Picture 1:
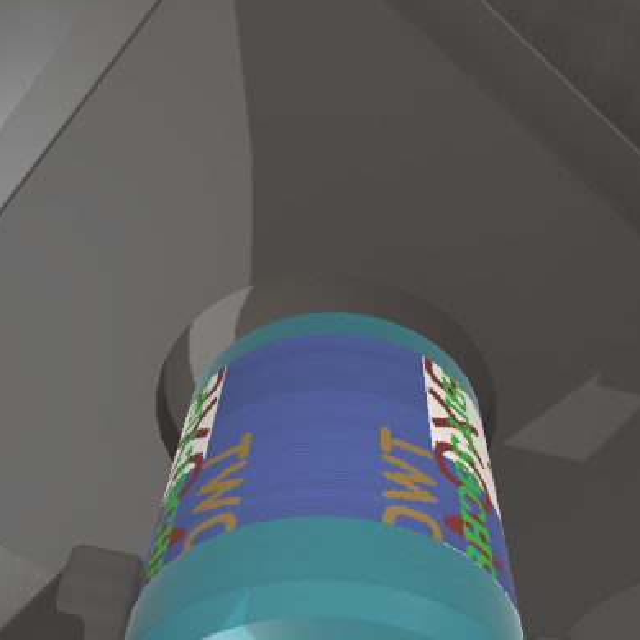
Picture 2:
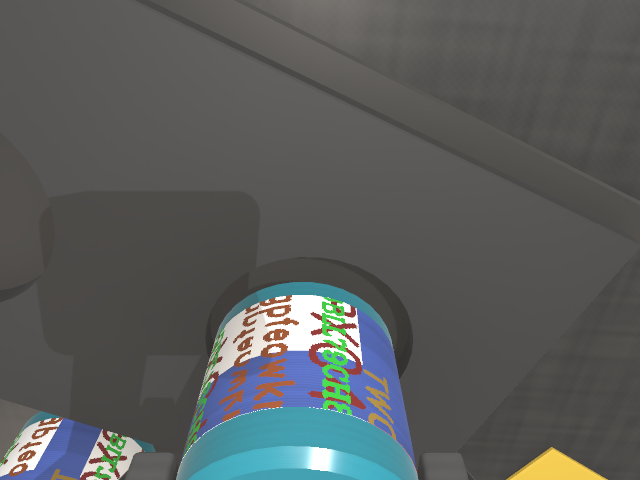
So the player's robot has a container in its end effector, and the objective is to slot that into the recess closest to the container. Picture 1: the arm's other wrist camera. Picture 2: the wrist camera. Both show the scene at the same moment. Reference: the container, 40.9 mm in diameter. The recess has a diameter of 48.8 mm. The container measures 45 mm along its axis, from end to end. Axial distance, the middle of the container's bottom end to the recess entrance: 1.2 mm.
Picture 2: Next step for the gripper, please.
It's lined up and straight, so guide it straight in.
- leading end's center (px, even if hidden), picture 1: (335, 425)
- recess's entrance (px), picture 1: (326, 419)
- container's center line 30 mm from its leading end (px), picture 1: (327, 607)
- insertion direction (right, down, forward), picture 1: [0.00, -0.48, 0.88]
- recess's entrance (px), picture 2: (309, 346)
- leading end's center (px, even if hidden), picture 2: (303, 350)
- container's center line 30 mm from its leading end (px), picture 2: (299, 461)
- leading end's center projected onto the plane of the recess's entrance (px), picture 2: (304, 347)
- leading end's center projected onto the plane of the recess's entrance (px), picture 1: (335, 419)
